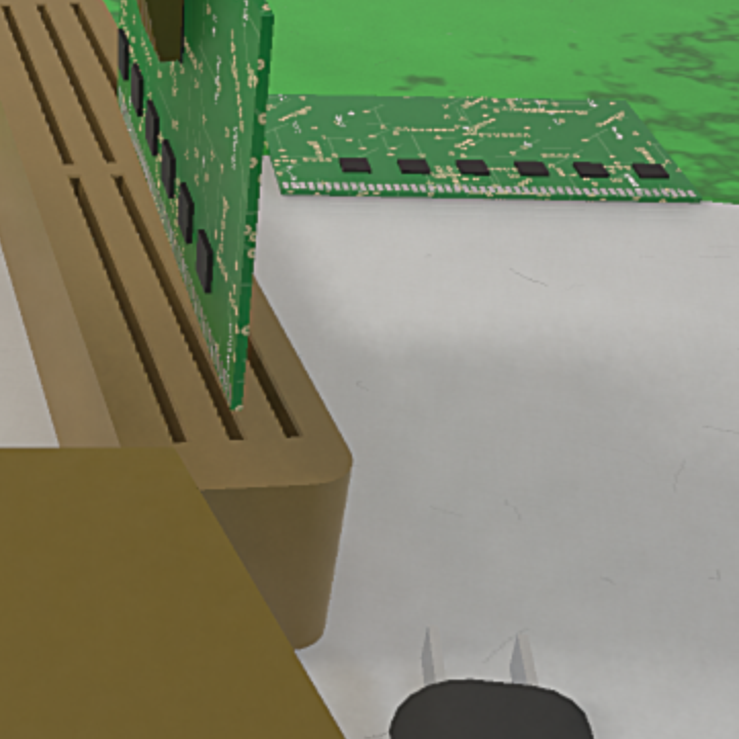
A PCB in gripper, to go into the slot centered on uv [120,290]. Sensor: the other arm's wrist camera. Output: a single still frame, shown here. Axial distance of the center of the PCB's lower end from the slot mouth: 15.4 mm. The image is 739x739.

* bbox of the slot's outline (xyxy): [71, 180, 184, 434]
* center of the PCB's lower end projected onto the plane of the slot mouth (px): (163, 317)
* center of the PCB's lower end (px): (171, 235)
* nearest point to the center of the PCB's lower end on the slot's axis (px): (126, 210)
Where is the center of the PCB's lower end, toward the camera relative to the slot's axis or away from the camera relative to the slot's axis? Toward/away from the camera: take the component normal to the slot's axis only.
toward
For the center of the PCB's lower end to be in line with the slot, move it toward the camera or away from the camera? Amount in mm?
away, 9 mm
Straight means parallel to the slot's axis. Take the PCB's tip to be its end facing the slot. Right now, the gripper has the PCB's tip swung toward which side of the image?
Right
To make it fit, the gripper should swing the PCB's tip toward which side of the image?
Left
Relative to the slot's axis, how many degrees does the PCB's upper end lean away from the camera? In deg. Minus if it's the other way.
-6
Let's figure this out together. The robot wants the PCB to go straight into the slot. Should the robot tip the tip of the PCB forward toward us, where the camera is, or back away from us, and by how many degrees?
Forward toward us, 6 degrees.
